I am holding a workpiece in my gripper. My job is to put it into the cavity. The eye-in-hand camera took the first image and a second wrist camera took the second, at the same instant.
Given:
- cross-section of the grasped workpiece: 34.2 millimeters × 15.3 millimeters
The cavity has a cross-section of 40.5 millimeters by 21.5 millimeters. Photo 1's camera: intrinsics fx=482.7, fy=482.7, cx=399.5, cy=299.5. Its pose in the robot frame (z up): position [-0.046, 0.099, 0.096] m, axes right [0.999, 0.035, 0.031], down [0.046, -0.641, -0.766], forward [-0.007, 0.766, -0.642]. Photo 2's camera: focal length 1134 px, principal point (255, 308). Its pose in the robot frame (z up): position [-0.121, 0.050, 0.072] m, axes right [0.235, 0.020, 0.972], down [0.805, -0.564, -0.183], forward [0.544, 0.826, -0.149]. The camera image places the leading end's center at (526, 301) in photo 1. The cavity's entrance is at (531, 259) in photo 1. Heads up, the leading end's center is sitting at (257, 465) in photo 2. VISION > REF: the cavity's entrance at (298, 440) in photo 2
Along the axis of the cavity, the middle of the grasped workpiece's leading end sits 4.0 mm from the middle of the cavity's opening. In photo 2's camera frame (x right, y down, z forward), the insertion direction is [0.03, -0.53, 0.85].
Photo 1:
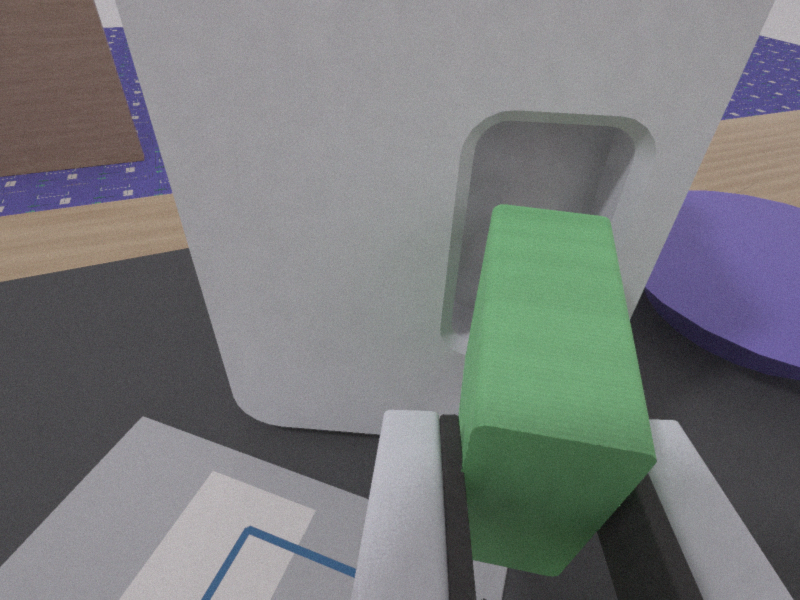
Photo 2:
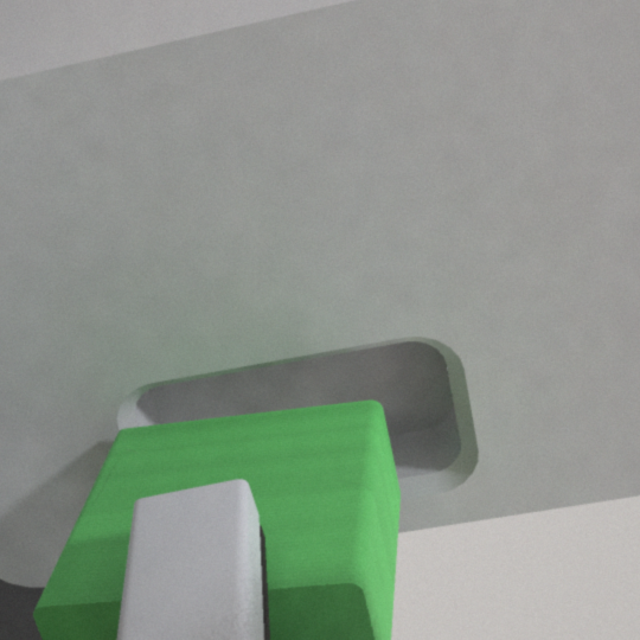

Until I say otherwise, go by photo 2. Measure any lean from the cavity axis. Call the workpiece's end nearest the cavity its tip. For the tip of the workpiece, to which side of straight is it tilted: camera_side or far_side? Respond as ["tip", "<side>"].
["tip", "far_side"]
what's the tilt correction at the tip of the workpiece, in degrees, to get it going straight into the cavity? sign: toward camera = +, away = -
+5°
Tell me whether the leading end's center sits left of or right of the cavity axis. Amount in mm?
left, 5 mm
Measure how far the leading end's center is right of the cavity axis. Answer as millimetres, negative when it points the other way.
-5
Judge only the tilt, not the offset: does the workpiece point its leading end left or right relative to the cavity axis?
right
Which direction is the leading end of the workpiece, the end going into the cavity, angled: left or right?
right
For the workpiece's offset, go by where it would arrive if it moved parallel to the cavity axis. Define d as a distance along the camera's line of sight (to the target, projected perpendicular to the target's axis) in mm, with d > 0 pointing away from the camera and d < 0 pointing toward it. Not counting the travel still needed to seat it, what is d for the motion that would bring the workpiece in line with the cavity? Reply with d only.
-1
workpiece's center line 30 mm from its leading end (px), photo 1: (524, 489)
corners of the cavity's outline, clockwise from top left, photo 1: (479, 124), (649, 134), (568, 355), (449, 346)
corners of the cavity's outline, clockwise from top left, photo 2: (124, 401), (442, 344), (467, 477), (170, 525)
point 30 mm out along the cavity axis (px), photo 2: (299, 618)
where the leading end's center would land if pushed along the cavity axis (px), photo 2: (258, 445)
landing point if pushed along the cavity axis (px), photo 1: (522, 285)
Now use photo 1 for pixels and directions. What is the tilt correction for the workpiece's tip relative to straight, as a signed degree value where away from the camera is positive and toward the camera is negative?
+3°
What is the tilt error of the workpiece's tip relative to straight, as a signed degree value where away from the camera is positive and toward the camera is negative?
-3°
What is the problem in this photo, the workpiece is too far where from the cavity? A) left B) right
A
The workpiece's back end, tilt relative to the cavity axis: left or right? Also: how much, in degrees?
left, 8 degrees
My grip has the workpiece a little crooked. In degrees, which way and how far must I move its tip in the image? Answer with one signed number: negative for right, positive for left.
8°
